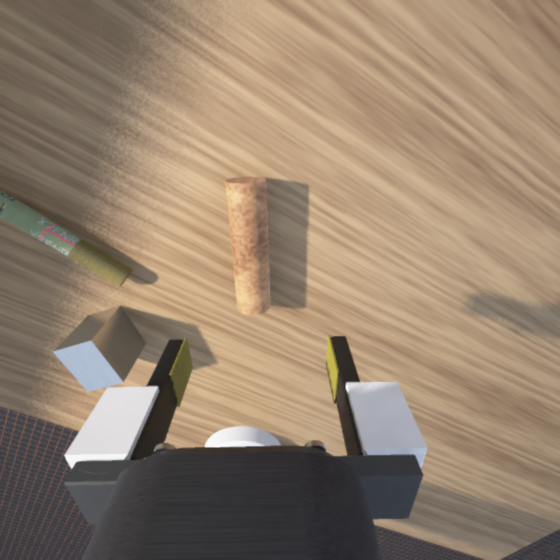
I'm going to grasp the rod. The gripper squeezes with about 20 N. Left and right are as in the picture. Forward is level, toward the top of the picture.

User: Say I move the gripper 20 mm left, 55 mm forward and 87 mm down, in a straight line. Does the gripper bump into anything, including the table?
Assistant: No.
